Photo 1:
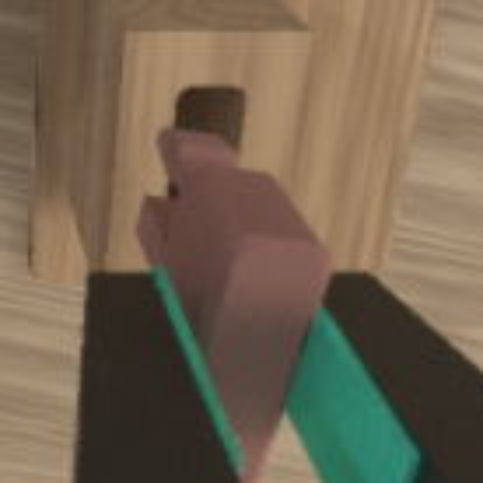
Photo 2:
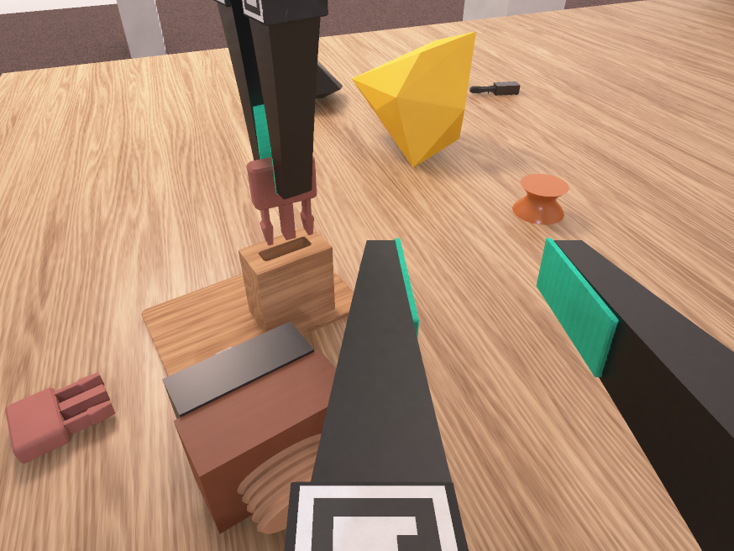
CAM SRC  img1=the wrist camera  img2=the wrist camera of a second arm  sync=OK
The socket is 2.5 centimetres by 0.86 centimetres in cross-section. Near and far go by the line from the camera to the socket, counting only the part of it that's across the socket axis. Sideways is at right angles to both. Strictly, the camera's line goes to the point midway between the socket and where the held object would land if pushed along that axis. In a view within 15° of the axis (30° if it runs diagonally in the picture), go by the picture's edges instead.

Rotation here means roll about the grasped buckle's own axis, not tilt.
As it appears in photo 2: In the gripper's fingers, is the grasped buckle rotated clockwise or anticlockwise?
Clockwise
